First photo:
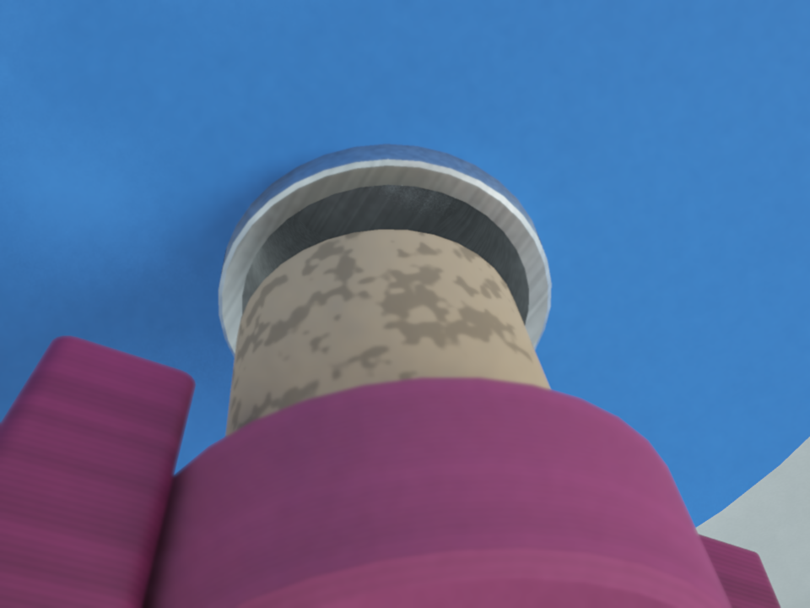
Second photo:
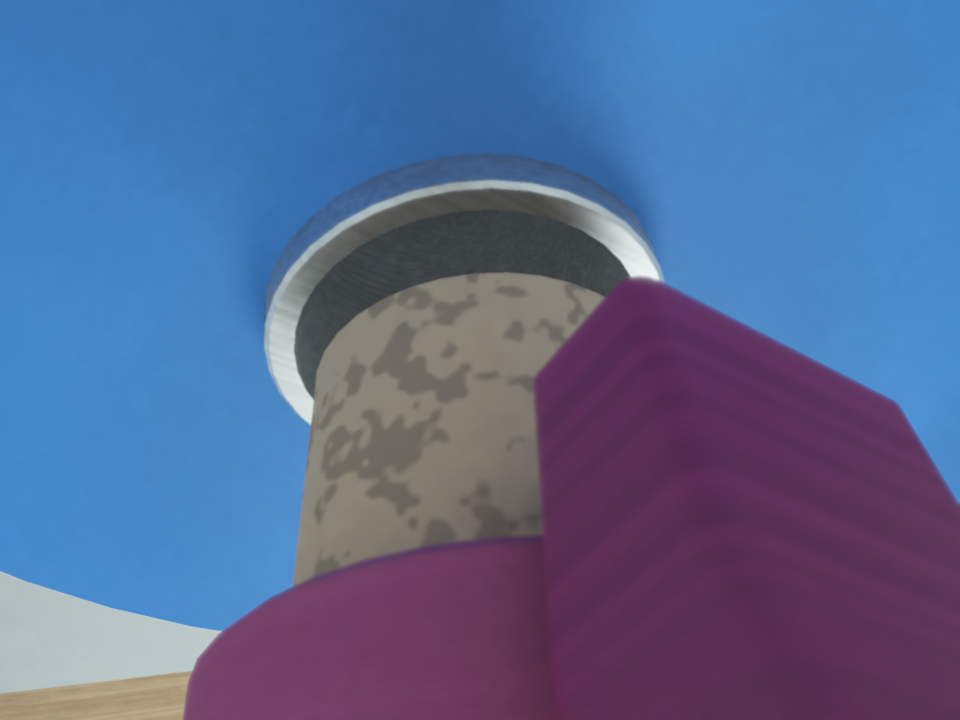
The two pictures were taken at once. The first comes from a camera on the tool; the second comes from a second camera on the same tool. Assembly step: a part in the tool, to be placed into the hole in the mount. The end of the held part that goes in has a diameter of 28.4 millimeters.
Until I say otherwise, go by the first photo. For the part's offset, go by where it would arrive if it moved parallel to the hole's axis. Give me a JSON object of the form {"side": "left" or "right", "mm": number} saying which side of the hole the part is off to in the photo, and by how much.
{"side": "left", "mm": 1}
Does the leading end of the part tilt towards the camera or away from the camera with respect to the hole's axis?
Towards
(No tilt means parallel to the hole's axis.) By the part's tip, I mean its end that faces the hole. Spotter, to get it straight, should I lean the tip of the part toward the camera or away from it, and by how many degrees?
Away from the camera, 4°
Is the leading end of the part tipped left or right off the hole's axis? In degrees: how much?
3 degrees left
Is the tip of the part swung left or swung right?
It's swung left.
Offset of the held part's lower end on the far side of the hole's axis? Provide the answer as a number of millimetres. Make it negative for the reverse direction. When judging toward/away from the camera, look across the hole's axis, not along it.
-1
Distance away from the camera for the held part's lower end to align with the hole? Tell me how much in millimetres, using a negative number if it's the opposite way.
+1
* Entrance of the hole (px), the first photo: (387, 313)
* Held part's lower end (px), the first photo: (380, 346)
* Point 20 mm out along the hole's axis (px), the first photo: (399, 455)
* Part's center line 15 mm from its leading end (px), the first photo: (397, 468)
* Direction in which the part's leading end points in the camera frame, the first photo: [-0.12, -0.63, 0.77]
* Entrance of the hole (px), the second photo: (470, 346)
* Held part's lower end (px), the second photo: (486, 392)
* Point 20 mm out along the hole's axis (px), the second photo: (504, 551)
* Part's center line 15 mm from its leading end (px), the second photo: (499, 561)
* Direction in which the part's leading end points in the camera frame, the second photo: [-0.06, -0.77, 0.64]
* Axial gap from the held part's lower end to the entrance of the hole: 6 mm
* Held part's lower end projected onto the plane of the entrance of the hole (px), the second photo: (477, 338)
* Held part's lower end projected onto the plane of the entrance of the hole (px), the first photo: (377, 309)
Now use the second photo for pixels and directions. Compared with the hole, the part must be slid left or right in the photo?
Left
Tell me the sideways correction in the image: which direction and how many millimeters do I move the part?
Left, 1 mm
